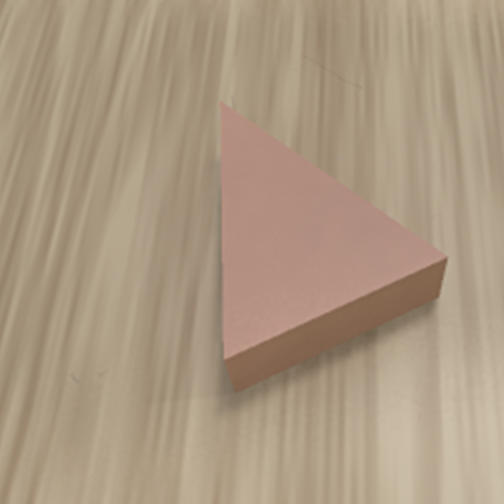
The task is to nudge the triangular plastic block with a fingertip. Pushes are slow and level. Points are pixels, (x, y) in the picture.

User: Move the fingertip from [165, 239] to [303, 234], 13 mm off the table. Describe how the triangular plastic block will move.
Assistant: It slides, and turns clockwise by about 35° (seen from above).
